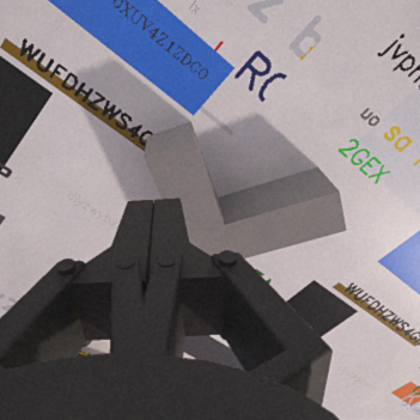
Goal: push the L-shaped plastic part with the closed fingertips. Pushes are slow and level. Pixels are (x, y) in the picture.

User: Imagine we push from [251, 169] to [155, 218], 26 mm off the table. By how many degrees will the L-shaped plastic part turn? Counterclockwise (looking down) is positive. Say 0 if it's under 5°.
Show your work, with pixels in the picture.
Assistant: In the picture, it goes mostly left.
The center of mass is at [230, 204]. Projected to the push's height, it's at [233, 213].
The push's line passes above the center of mass.
Pushing left, above the center of mass, turns it counterclockwise.
Answer: 36
